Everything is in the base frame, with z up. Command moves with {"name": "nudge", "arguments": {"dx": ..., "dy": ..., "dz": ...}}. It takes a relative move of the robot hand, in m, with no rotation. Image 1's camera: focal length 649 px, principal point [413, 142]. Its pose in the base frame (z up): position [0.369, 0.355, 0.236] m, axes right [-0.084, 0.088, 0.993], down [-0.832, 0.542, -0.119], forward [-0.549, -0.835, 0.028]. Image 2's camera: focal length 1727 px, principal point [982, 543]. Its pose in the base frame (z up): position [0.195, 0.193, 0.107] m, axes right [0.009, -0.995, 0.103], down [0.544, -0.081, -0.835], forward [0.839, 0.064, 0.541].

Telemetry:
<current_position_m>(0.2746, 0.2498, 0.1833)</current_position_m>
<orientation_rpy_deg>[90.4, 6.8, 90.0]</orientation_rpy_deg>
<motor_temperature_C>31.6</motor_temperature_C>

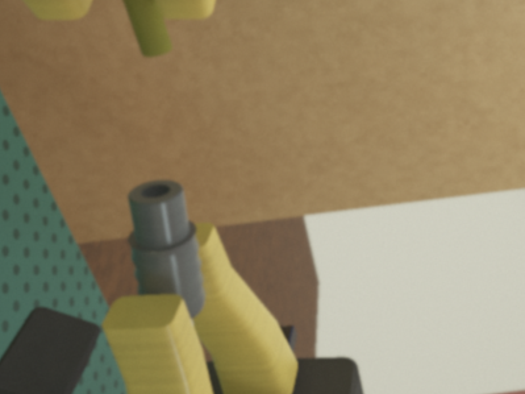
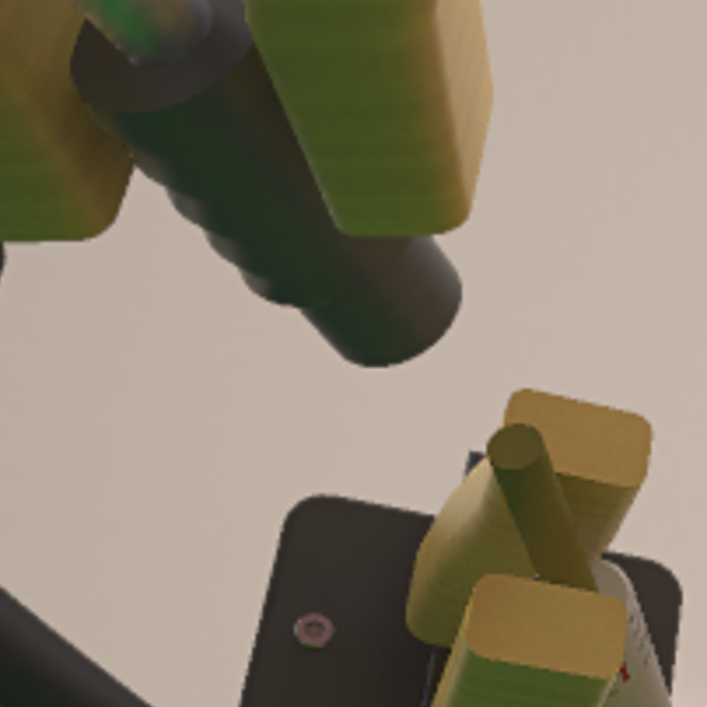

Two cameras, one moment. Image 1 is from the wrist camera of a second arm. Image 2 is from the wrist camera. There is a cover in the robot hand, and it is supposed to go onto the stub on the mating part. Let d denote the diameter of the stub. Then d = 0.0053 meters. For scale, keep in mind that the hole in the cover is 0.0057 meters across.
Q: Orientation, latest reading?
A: [90.4, 6.8, 90.0]

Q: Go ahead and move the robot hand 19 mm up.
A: {"name": "nudge", "arguments": {"dx": 0.0000, "dy": 0.0000, "dz": 0.0190}}

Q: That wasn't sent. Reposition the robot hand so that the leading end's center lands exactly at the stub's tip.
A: {"name": "nudge", "arguments": {"dx": 0.0304, "dy": 0.0008, "dz": 0.0096}}
